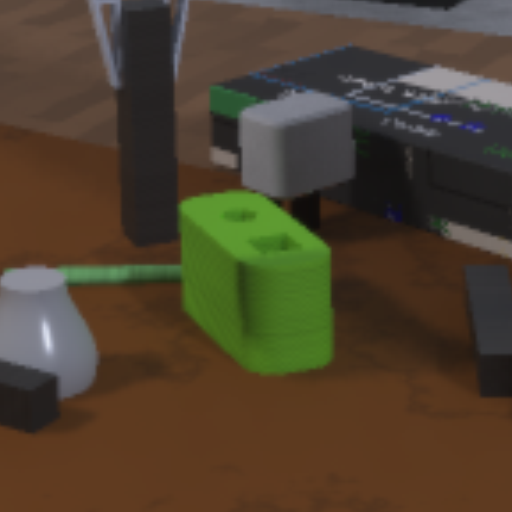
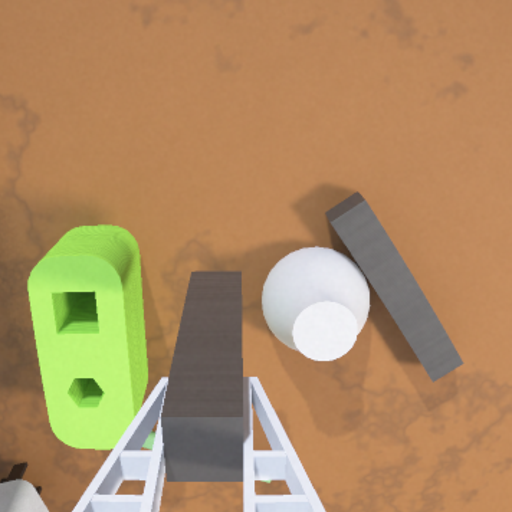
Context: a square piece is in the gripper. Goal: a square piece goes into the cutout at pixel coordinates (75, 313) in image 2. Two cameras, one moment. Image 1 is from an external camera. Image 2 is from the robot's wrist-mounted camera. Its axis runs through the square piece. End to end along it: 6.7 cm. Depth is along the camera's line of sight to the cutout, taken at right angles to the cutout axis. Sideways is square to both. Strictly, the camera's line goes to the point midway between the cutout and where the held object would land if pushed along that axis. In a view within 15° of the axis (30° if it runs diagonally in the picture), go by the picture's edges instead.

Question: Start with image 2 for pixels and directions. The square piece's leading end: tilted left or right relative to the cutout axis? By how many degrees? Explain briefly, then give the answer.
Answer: Leading end at (217, 294)
50 mm back along its center line: (208, 396)
If it were straight, that would be at (208, 396)
The difference has a component of 0.0 px left
At about 5.53 px/mm, that's 0.0 / 5.53 = 0.0 mm
Its rear end leans asin(0.0 / 50) = 0° that way
So: 0°

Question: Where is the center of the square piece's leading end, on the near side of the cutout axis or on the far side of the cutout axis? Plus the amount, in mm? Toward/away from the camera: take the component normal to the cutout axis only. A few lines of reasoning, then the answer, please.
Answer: Image 2: leading end at (217, 294), cutout at (75, 313)
Image 1: leading end at (150, 237), cutout at (273, 243)
Let g be the gap along the axis, d the offset away from image 2's camera, and s the offset to the right in image 2
s ≈ 33.6 mm
In image 2 it looks -22.5 mm out along the axis: 0.46 g + 0.87 d - 0.19 s = -22.5
In image 1 it looks 2.1 mm out along the axis: 0.94 g + 0.35 d = 2.1
Solving: g = 11.4 mm, d = -24.5 mm
So: near side, 24.5 mm

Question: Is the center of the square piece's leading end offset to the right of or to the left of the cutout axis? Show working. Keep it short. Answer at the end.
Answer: Leading end at (217, 294), cutout at (75, 313)
Gap along the axis ≈ 11.2 mm
Pushed straight in, it lands at (218, 279)
Its miss has a component of 121.8 px right
Scale that way ≈ 3.63 px/mm
Offset = 121.8 / 3.63 = 33.6 mm
So: right
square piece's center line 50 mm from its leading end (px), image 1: (143, 62)
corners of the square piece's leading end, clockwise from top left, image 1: (122, 233), (163, 226), (180, 241), (137, 247)
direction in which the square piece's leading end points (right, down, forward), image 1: [0.06, 0.98, 0.20]
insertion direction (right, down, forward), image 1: [0.06, 0.98, 0.20]
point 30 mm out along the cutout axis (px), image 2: (46, 362)
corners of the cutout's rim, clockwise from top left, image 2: (51, 292), (95, 291), (99, 333), (56, 334)
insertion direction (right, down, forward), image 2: [0.00, -0.48, 0.88]
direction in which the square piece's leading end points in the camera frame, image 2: [0.00, -0.48, 0.88]
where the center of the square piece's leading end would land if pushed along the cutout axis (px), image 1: (152, 275)

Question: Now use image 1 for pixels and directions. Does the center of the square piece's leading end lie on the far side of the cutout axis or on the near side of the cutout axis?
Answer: near side
